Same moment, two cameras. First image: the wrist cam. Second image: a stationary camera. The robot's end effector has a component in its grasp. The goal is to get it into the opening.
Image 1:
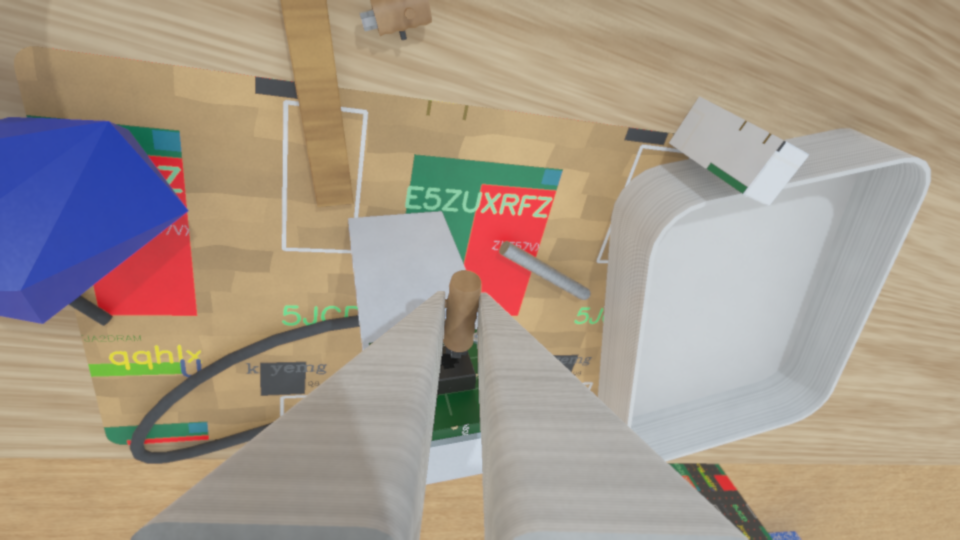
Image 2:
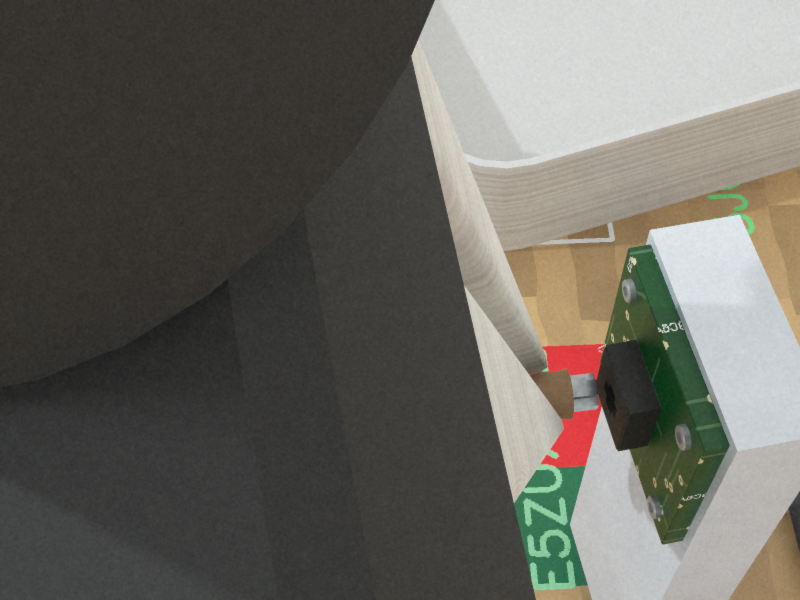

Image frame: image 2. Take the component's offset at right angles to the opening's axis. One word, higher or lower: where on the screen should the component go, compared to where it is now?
lower
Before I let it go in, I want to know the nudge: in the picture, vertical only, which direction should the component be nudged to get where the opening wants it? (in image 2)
Down
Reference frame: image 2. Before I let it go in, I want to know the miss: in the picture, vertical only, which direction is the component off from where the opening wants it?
Up
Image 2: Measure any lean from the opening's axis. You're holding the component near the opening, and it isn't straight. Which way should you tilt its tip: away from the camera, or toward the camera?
away
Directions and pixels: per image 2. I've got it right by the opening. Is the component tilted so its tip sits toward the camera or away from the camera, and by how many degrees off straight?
Tip toward the camera, 5°
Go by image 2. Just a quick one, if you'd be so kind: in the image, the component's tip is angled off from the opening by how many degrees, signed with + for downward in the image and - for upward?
+3°
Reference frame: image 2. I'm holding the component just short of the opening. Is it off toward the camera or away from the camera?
It's off away from the camera.
